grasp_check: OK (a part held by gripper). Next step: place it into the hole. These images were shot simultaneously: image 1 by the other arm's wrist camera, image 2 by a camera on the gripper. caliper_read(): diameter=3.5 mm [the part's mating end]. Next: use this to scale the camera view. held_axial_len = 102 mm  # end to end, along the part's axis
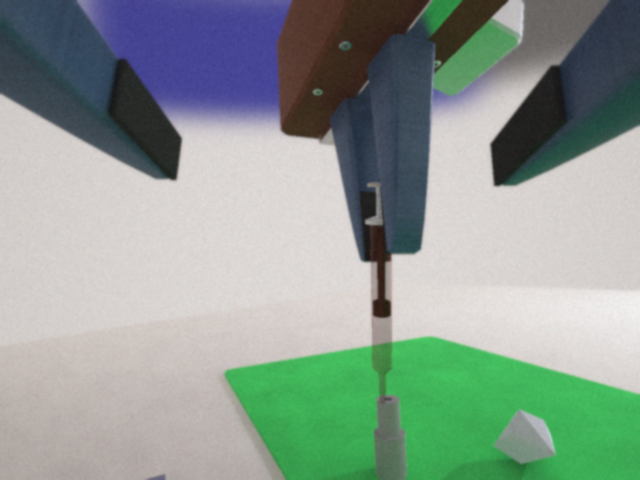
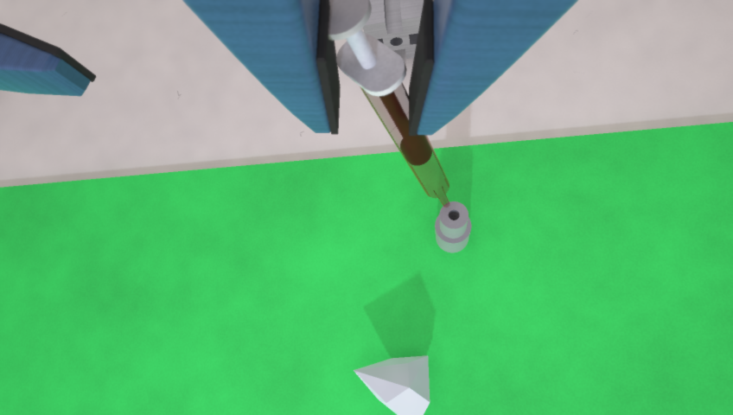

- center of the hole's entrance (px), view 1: (387, 399)
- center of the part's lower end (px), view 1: (382, 401)
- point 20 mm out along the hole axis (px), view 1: (385, 357)
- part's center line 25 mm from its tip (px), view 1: (382, 352)
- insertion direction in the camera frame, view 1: [0.05, 1.00, 0.00]
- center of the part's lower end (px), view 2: (446, 204)
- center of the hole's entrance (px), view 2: (453, 215)
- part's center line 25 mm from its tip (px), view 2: (432, 178)
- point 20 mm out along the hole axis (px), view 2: (455, 198)
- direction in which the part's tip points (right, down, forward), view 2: [0.35, 0.35, 0.87]
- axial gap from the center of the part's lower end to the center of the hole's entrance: 0 mm
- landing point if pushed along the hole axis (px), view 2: (446, 204)
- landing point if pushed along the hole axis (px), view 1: (382, 402)

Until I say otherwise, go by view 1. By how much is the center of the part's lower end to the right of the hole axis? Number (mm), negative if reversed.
-2

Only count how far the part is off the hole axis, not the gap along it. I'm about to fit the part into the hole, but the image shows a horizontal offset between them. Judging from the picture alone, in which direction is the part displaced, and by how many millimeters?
Left, 2 mm.

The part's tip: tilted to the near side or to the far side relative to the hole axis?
far side

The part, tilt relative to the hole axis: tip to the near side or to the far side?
far side

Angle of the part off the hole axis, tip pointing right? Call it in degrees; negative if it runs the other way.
-2

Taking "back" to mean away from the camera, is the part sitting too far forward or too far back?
too far forward

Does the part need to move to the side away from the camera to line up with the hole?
Yes
